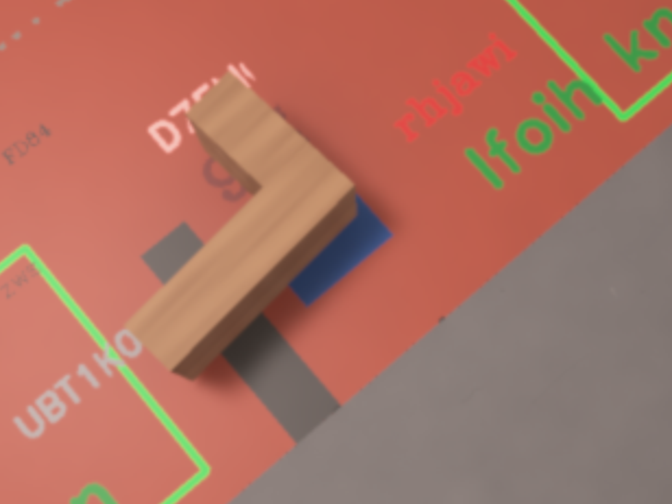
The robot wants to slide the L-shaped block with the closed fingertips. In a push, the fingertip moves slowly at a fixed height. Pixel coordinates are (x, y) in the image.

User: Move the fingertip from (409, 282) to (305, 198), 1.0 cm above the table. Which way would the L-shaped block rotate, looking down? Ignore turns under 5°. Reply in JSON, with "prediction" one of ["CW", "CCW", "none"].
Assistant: {"prediction": "CCW"}
